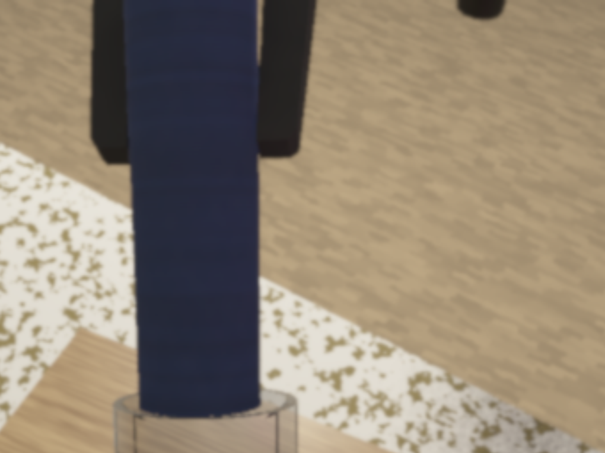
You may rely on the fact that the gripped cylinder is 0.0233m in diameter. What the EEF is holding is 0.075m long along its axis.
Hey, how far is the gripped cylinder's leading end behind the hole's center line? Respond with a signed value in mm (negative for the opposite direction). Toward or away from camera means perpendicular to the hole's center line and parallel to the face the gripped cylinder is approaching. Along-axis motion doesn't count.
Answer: -5
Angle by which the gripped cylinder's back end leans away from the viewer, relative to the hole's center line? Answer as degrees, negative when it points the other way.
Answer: 0.0
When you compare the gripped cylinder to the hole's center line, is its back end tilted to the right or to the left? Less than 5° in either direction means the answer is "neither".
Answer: neither
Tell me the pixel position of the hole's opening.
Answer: [205, 400]
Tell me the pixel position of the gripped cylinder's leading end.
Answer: [199, 405]
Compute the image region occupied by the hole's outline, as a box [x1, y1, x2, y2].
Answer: [132, 388, 278, 415]
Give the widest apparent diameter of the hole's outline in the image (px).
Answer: 146 px
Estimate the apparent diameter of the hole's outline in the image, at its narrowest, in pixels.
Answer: 26 px
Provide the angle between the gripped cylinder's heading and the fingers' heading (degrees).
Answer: 25.7°
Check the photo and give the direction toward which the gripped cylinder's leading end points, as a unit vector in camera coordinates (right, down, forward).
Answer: [0.02, 0.98, 0.21]
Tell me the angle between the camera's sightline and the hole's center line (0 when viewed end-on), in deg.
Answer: 79.6°
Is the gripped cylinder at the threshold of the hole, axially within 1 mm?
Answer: yes
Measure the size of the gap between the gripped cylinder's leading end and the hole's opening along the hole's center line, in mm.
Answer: 0 mm
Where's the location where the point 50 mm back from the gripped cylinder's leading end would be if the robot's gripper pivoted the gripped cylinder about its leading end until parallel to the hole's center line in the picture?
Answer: [193, 129]
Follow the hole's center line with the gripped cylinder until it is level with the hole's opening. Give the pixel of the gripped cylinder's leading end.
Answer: [199, 406]
